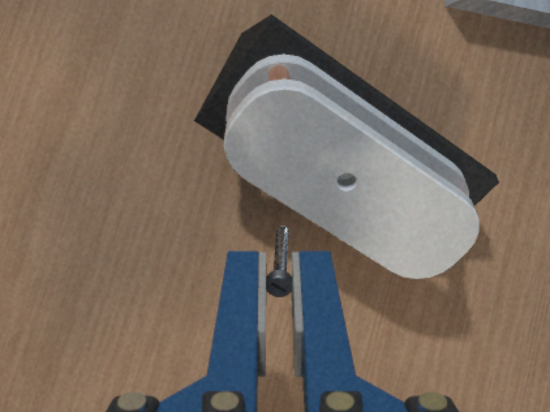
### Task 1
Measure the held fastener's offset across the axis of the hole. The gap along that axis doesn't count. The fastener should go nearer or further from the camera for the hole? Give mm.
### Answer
Nearer, 6.4 mm.

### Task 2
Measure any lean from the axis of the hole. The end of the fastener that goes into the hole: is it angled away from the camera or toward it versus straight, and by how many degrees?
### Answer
Away from the camera, 2°

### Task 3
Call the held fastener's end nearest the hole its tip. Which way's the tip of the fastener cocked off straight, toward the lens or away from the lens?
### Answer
Away

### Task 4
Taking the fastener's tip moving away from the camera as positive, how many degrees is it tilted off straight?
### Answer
2°

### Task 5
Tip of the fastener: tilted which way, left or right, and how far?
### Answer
3° to the right

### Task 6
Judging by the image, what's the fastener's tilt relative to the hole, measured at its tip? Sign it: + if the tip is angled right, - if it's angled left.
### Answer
3°

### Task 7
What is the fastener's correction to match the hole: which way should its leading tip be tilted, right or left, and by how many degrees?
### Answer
Left, 3 degrees

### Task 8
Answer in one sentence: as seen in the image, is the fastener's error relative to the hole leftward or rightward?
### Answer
Its error is leftward.
